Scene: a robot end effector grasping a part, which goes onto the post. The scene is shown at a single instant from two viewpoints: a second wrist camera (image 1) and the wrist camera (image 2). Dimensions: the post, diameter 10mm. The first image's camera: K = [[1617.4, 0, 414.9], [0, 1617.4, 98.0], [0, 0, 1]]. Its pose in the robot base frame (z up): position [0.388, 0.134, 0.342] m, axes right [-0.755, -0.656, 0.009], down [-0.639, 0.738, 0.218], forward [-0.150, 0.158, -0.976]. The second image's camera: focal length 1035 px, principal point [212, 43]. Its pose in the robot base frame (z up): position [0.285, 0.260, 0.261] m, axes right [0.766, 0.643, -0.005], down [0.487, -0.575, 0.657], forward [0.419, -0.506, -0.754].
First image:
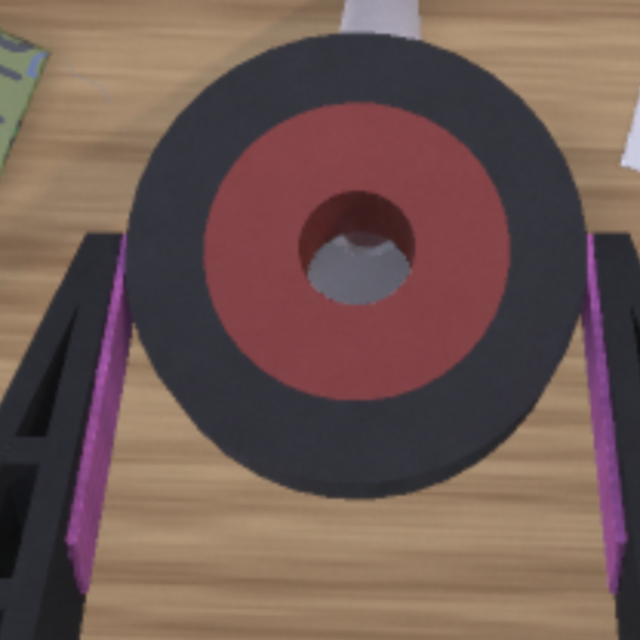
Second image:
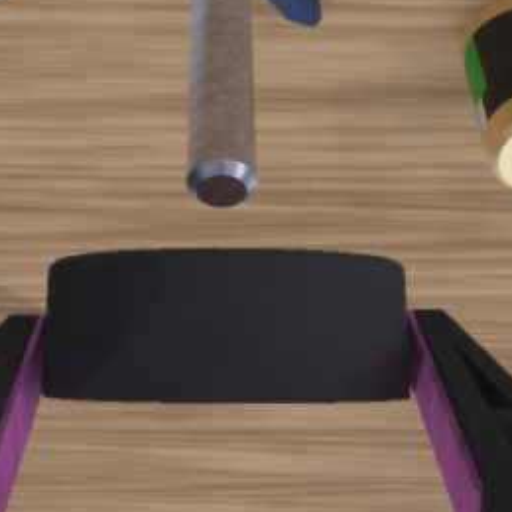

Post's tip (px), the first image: [367, 218]
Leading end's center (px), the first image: [359, 284]
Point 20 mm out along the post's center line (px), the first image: [363, 275]
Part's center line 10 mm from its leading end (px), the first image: [358, 261]
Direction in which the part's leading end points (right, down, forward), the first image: [-0.02, 0.33, 0.94]
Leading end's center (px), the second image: [226, 264]
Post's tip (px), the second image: [221, 191]
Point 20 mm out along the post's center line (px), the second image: [222, 315]
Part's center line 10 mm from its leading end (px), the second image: [226, 347]
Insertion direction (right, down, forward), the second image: [0.01, -0.66, 0.75]
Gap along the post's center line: 1.45 cm
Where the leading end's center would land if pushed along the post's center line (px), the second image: [225, 177]
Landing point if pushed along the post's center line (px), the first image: [362, 242]
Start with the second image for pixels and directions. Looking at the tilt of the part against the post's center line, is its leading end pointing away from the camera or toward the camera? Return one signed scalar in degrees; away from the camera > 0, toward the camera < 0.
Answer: -32.1
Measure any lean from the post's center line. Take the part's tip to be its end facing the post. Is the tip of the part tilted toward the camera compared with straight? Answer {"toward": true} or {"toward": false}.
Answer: {"toward": true}
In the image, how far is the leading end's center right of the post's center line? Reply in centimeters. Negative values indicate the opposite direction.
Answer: +0.05
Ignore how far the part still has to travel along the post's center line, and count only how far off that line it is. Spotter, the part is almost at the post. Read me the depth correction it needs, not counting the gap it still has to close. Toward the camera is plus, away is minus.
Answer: -2.8 mm
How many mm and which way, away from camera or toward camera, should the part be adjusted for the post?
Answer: 2.8 mm away from the camera.
